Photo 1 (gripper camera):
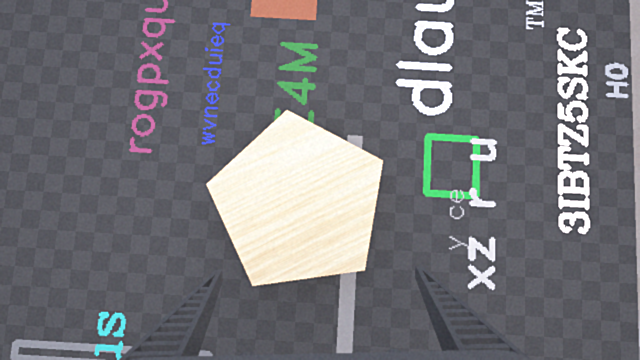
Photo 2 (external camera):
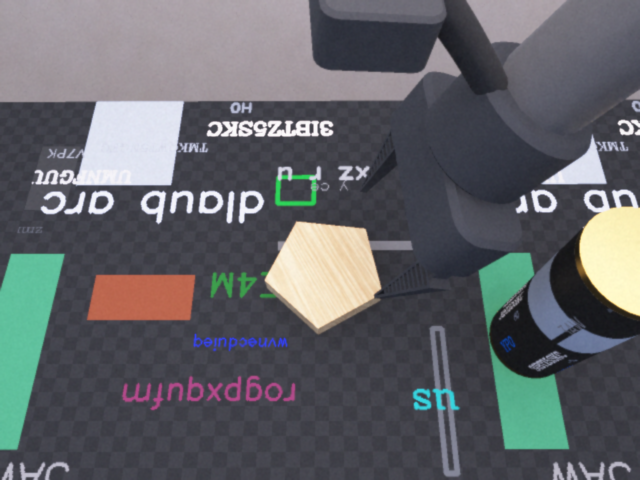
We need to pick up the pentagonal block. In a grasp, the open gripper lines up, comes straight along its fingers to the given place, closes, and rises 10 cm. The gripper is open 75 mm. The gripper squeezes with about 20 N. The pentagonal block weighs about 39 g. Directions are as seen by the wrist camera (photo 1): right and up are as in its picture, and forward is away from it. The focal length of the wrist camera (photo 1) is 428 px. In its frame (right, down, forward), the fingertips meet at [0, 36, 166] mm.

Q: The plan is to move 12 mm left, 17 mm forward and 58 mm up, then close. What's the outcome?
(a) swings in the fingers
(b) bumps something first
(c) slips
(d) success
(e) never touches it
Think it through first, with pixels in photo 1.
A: Open fingertips: [203, 130] and [377, 127]
Their height above the table: 27 mm
Way in: clear.
Between the pads: nothing. They close 12 mm short of it.
Answer: e
